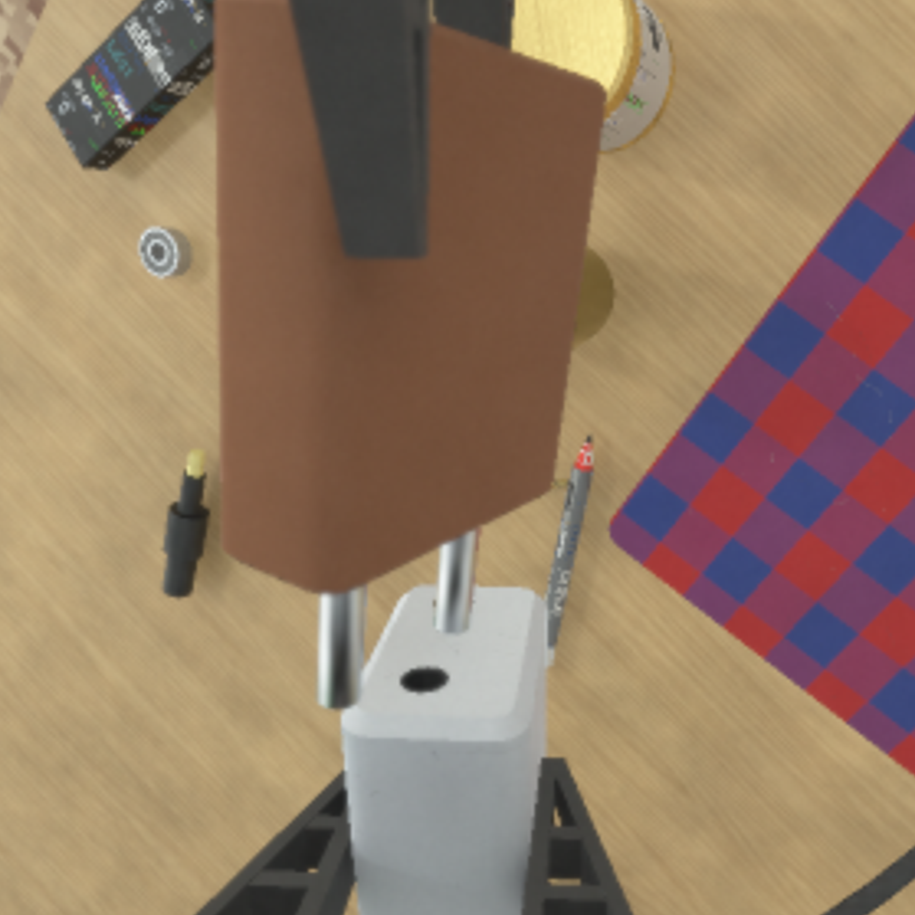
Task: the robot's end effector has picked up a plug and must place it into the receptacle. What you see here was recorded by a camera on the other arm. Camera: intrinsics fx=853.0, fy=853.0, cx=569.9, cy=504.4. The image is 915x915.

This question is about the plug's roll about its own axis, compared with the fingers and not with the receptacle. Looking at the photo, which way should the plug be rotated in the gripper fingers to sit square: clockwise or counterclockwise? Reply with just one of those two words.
counterclockwise
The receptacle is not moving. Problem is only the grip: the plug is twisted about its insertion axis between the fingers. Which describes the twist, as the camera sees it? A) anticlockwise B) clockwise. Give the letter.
B
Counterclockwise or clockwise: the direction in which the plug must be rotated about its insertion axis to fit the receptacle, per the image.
counterclockwise
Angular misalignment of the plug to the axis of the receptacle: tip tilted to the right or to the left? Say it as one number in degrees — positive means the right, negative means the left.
-7
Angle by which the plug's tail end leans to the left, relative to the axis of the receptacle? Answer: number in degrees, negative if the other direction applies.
-7
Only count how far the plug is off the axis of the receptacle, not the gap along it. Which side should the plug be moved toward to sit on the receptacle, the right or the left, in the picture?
right
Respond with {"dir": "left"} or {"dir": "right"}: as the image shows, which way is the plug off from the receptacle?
{"dir": "left"}
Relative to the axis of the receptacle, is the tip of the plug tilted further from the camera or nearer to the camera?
further
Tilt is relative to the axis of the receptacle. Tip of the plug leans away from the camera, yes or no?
Yes
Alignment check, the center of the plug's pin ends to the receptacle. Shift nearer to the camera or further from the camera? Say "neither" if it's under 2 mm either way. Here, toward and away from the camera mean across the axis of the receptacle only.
further
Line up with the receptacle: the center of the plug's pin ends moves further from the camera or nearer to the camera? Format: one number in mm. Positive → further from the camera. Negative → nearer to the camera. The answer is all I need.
+11.4
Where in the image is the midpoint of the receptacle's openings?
(439, 637)
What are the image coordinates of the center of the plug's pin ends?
(399, 661)
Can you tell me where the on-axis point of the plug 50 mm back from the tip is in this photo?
(436, 174)
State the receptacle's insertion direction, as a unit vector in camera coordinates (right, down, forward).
[-0.02, 0.93, 0.35]
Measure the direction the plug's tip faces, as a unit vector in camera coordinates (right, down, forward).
[-0.14, 0.92, 0.36]
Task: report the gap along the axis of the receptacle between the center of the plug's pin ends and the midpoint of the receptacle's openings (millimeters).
4.0 mm
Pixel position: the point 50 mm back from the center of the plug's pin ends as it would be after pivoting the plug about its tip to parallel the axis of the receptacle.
(369, 169)
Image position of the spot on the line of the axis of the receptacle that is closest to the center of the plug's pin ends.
(438, 609)
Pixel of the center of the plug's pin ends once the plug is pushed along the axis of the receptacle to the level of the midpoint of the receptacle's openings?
(401, 692)
